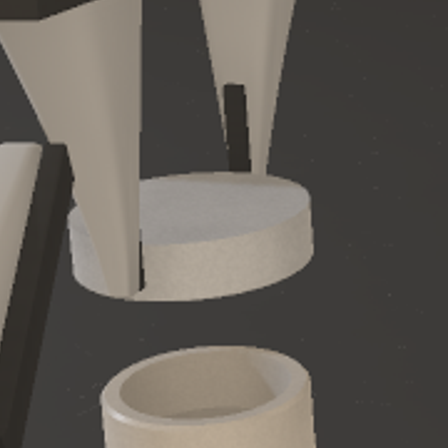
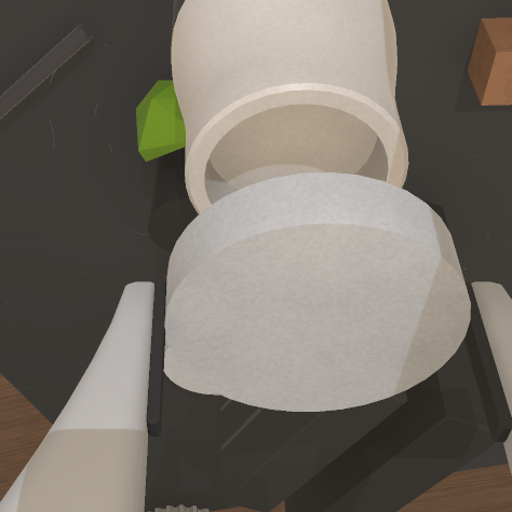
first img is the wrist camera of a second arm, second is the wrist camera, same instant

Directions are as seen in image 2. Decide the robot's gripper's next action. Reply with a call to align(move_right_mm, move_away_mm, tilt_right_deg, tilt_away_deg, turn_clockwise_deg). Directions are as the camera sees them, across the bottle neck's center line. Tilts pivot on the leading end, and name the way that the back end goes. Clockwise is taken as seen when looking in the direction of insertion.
align(-0.3, 0.3, 0, 0, 0)
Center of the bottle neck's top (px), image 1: [205, 383]
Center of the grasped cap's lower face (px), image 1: [193, 259]
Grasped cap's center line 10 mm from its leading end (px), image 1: [189, 211]
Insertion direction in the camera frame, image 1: [0.07, 0.97, 0.22]
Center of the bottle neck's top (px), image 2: [294, 178]
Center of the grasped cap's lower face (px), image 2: [307, 278]
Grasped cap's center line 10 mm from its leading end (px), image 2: [312, 324]
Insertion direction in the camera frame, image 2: [0.06, -0.73, 0.68]
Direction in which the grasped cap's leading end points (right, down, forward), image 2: [0.06, -0.73, 0.69]
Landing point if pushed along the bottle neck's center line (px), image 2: [296, 177]
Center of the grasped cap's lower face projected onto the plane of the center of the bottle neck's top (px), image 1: [204, 383]
